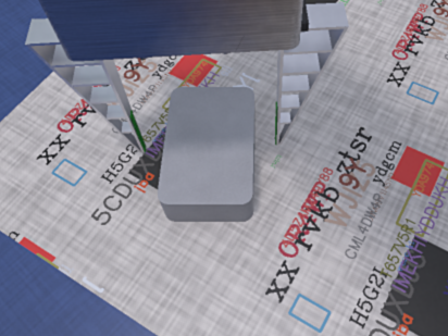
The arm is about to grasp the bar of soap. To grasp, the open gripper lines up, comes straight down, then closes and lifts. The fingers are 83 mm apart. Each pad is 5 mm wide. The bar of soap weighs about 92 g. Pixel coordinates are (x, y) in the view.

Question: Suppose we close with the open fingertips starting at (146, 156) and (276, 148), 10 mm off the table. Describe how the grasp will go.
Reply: It's held firmly, and lifts cleanly.
